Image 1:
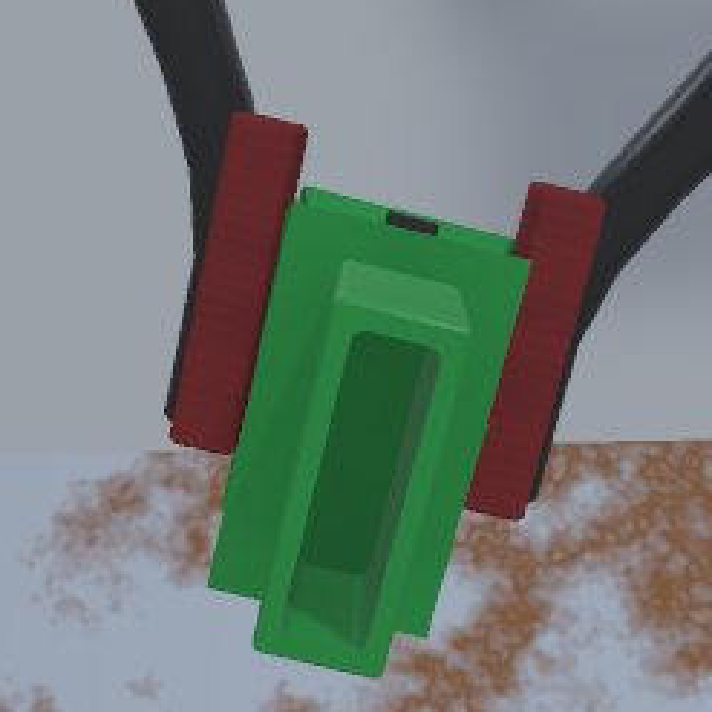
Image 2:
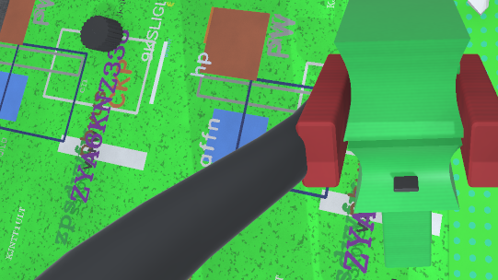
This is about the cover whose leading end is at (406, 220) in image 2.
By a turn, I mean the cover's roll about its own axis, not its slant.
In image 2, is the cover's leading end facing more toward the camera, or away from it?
Away
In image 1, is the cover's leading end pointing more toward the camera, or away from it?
Toward
